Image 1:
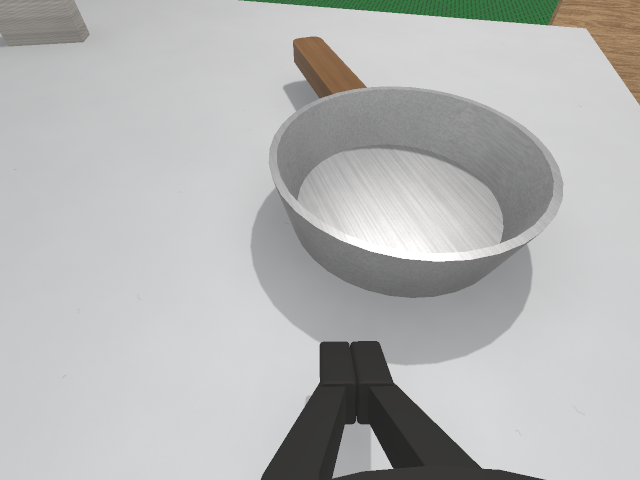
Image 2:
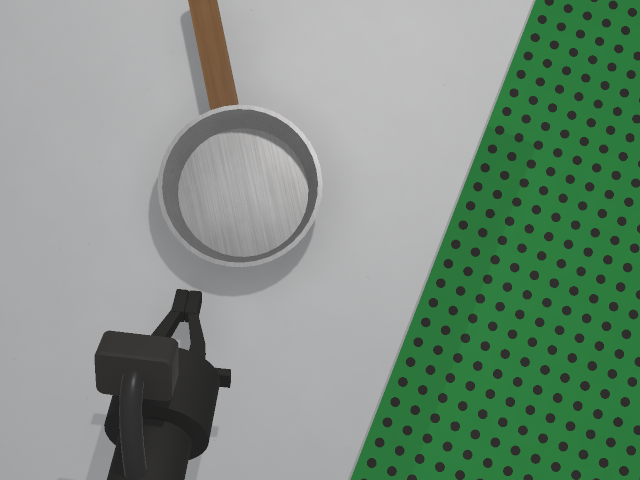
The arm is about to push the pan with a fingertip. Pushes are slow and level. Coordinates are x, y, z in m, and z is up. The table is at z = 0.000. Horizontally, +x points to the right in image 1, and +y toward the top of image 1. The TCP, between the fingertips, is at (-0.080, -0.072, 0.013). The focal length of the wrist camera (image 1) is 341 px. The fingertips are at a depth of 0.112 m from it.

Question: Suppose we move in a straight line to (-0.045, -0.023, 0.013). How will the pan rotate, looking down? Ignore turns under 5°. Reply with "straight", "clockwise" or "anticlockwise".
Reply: anticlockwise
